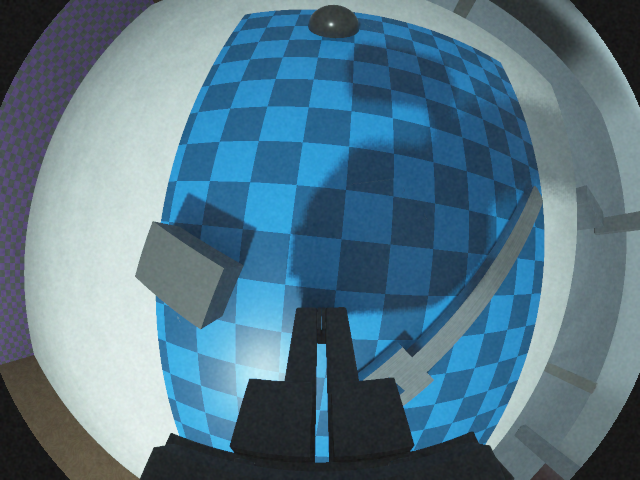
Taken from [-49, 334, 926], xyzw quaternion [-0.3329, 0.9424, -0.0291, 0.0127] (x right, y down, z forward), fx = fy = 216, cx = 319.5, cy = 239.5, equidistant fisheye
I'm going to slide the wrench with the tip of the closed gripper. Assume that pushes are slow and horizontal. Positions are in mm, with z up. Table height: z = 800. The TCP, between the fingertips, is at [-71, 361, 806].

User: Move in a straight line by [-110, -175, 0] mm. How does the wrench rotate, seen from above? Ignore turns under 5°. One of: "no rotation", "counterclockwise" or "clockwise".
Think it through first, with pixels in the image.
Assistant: The push goes from [321, 315] to [538, 212].
In the image, it goes mostly right.
The center of mass is at [474, 298].
The push's line passes above the center of mass.
Pushing right, above the center of mass, turns it clockwise.
Answer: clockwise

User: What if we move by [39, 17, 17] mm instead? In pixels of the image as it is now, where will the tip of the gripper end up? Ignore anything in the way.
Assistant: [240, 300]

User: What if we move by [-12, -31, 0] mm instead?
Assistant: [372, 286]
